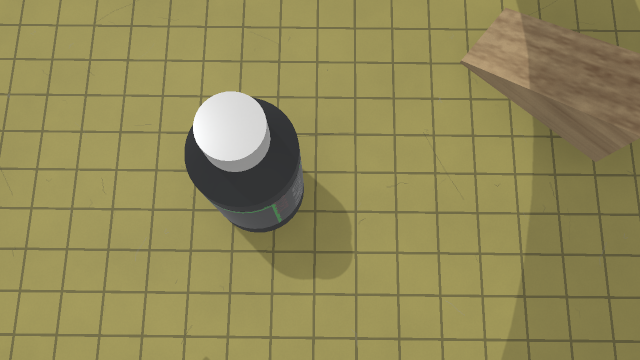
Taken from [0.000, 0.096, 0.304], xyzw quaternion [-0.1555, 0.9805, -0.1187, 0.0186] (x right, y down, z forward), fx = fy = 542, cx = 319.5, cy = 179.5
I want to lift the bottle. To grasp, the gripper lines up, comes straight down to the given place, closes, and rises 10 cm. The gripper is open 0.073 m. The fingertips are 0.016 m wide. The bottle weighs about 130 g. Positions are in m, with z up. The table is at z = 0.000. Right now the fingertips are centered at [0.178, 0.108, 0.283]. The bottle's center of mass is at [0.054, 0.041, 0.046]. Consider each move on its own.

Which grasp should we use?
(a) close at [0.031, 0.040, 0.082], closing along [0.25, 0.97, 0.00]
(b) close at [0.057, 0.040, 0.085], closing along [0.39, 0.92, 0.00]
(b)

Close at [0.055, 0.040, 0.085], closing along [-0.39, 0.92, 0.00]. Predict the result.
It's held firmly, and lifts cleanly.

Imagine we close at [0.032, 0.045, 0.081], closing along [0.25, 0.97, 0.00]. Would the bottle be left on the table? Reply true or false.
true

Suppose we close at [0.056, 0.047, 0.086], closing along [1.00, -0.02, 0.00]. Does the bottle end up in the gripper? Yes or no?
Yes

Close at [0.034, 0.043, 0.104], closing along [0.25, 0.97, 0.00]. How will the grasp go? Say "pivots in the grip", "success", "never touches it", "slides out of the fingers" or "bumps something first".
slides out of the fingers
